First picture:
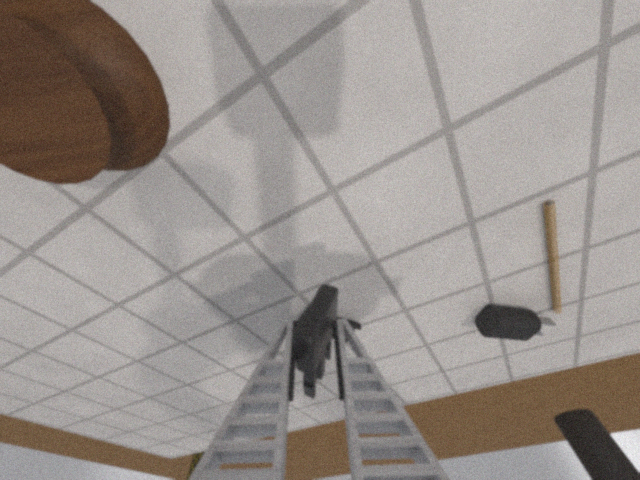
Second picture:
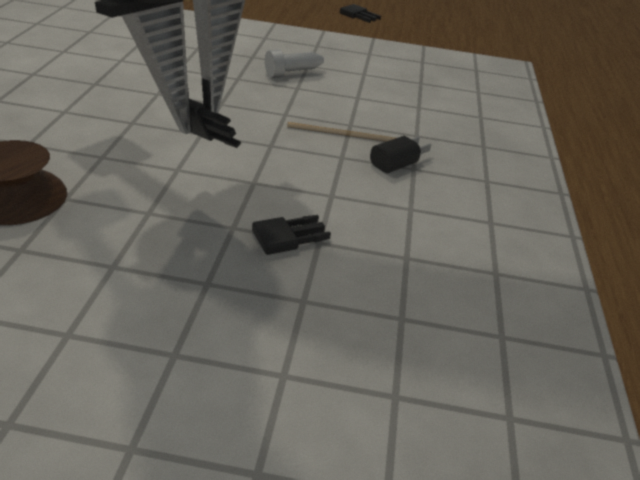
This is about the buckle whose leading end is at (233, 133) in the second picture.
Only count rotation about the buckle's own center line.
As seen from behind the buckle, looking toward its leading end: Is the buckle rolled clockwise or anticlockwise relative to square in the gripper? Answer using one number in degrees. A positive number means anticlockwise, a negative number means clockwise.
-24
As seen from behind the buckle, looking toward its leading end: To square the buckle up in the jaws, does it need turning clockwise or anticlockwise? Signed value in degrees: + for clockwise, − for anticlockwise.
-24
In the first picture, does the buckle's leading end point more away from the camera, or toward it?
away
